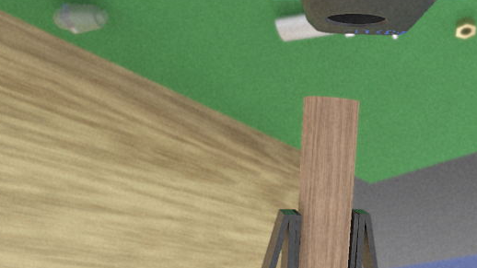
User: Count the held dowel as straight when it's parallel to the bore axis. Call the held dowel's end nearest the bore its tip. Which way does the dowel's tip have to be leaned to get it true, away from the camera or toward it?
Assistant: Toward

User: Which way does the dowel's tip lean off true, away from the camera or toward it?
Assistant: Away

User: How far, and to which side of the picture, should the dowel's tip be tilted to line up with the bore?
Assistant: 3° to the left

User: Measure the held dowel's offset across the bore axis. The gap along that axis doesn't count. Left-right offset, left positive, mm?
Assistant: 5.6 mm
